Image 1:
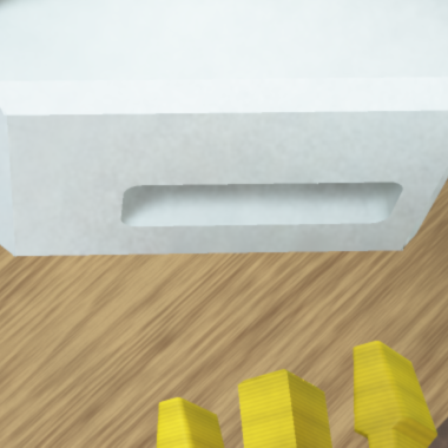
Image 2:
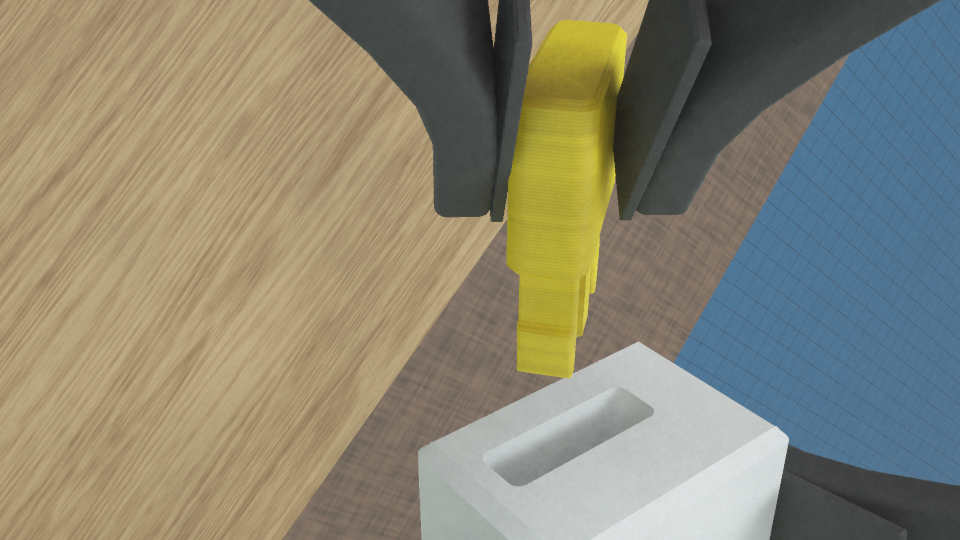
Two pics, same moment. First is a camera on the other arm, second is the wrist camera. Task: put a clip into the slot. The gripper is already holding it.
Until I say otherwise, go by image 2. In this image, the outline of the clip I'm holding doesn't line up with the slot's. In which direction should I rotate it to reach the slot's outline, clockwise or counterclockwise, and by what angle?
Clockwise, 39°.

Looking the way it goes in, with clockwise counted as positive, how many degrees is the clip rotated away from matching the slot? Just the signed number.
-39

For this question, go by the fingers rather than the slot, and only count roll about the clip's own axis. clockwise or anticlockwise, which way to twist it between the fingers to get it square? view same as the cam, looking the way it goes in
anticlockwise

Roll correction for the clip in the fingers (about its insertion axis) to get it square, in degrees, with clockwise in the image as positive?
-17°

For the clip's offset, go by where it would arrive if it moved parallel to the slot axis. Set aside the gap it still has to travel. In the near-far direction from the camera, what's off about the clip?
It's too far from the camera.

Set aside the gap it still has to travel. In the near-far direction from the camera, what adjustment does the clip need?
Move it nearer the camera.

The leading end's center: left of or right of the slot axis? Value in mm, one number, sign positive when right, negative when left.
-2.6

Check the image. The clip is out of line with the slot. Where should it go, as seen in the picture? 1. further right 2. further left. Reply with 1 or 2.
1

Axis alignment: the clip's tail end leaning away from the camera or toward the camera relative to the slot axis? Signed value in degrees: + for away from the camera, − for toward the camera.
-1

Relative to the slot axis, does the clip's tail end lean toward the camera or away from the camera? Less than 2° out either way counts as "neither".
neither

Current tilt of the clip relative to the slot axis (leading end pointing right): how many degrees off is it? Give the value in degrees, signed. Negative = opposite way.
-1

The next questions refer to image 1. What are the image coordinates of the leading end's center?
(280, 383)

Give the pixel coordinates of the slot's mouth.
(259, 204)

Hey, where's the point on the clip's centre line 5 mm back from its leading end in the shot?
(287, 432)

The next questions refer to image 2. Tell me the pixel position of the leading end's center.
(558, 324)

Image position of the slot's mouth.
(571, 433)

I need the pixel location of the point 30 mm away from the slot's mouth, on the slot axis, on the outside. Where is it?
(580, 264)

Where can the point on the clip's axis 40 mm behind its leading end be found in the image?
(573, 61)

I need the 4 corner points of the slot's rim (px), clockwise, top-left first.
(477, 456), (618, 384), (659, 411), (516, 490)

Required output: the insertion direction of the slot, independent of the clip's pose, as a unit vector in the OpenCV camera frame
[0.00, 0.86, 0.50]

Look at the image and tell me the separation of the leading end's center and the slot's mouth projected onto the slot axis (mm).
18.6 mm

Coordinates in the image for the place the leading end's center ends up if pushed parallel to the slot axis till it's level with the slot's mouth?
(554, 424)

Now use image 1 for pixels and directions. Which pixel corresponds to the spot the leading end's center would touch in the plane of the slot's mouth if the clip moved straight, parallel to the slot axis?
(261, 218)

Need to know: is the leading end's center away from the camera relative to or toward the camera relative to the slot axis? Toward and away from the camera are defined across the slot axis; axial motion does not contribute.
away

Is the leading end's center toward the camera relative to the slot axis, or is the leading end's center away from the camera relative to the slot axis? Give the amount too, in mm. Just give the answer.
away, 3.2 mm
